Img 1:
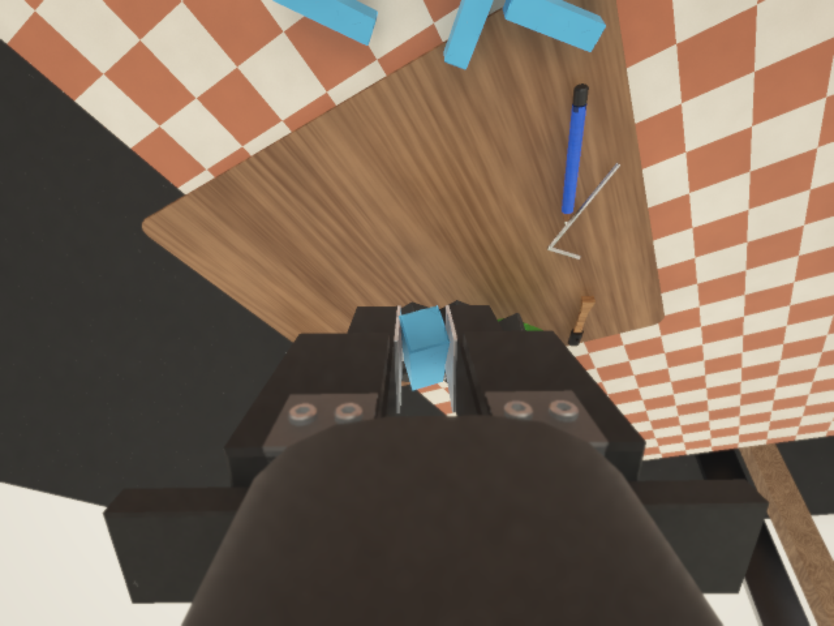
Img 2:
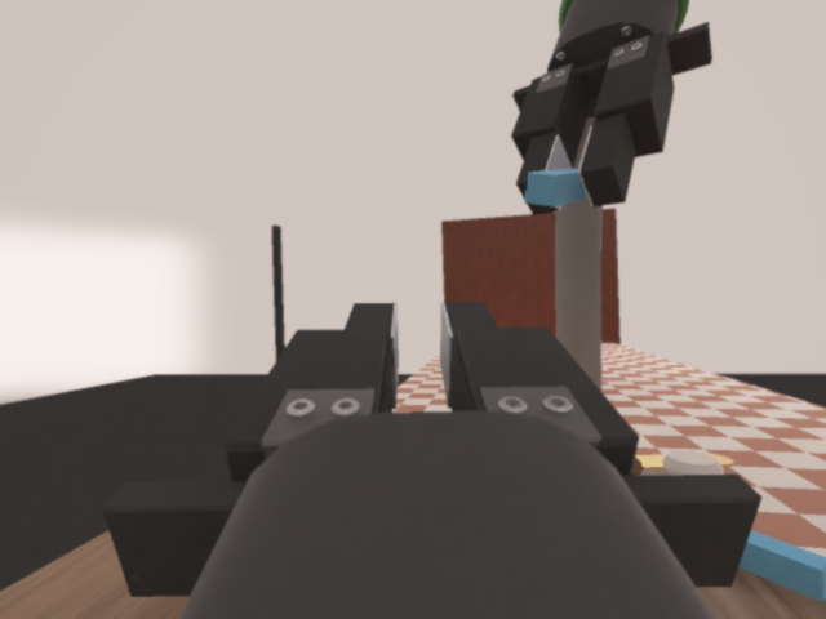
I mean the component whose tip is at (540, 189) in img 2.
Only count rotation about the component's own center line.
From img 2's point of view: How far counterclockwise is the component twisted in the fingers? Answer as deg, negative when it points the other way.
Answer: -15

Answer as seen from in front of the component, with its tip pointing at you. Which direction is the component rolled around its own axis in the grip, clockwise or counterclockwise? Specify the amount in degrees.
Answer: 15° clockwise

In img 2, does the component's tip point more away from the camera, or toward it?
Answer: toward

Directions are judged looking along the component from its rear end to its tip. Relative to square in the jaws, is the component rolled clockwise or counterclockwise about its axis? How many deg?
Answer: 15° counterclockwise
